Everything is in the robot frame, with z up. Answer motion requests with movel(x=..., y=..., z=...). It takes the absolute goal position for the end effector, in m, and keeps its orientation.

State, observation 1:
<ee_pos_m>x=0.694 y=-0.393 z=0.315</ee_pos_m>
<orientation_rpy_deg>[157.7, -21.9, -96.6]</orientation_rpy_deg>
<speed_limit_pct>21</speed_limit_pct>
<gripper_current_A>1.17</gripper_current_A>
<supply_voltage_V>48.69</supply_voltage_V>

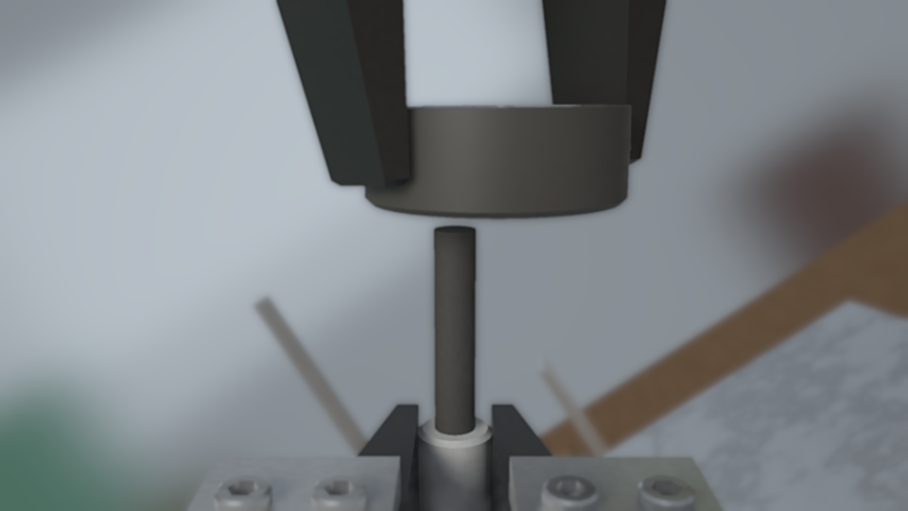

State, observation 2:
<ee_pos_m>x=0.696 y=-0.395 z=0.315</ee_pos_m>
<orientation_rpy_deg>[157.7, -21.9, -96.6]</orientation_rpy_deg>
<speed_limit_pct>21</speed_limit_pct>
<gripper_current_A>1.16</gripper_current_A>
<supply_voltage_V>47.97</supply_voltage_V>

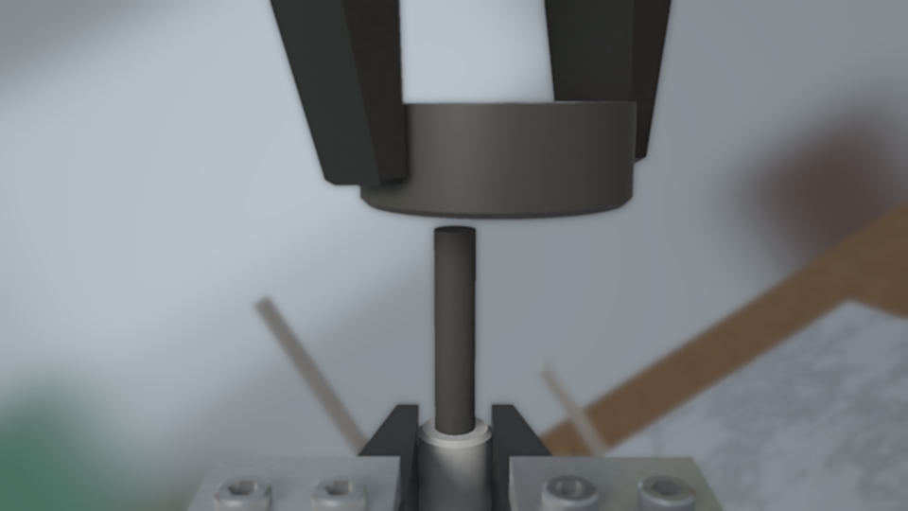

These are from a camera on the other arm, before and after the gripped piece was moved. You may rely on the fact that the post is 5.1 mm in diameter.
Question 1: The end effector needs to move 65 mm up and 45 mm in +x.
movel(x=0.741, y=-0.395, z=0.380)
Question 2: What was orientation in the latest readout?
[157.7, -21.9, -96.6]
